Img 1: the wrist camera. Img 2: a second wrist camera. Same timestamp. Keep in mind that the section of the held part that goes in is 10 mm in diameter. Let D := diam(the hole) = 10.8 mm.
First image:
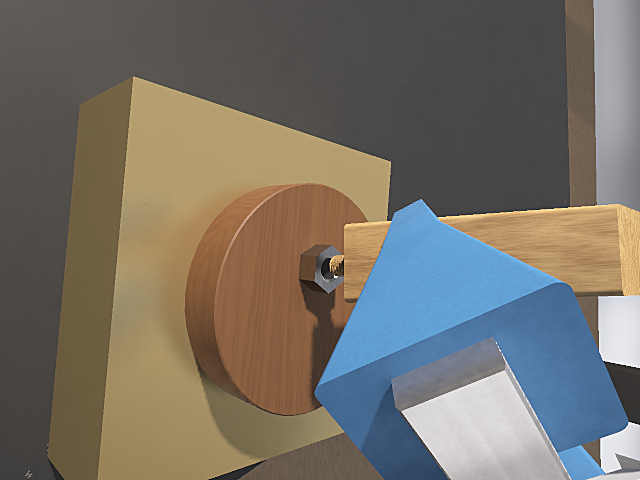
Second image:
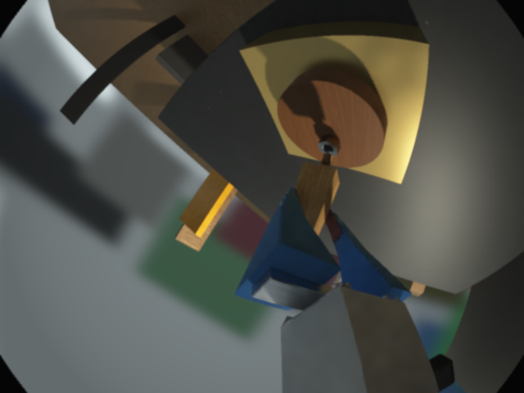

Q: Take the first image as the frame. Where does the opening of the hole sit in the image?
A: [330, 269]
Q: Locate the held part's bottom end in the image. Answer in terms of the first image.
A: [336, 265]
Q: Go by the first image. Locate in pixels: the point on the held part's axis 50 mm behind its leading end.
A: [425, 261]
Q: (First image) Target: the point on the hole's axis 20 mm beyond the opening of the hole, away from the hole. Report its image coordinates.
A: [362, 272]
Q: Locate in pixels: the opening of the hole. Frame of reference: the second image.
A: [327, 149]
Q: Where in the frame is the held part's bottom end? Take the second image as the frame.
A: [328, 155]
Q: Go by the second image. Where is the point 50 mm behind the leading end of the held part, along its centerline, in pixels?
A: [312, 199]
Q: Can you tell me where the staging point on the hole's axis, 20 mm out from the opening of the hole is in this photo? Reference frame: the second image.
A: [320, 163]
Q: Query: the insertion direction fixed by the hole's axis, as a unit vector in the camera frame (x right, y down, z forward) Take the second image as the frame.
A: [0.51, -0.82, 0.27]
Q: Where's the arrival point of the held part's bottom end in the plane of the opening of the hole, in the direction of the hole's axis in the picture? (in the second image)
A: [330, 150]
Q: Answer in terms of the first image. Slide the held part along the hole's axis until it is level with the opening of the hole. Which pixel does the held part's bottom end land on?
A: [326, 264]
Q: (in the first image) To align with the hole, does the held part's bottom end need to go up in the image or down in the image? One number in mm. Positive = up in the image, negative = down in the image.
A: -1.9
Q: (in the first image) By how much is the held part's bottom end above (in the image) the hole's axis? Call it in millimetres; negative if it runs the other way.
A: 1.9
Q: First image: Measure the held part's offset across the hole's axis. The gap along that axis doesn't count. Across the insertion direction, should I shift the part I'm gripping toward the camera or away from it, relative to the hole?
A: I should shift it away from the camera.
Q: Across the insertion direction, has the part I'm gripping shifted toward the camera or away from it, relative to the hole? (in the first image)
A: It has shifted toward the camera.
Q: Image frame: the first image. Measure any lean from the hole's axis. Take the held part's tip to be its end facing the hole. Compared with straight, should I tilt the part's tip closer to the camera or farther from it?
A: Closer to the camera.
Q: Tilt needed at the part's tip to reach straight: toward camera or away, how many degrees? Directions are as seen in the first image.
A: Toward, 5°
